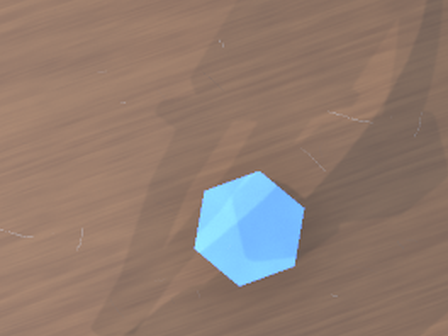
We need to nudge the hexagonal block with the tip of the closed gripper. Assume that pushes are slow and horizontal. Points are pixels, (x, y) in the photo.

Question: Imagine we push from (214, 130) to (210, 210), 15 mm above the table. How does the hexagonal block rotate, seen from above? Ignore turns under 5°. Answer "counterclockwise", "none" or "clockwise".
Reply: counterclockwise
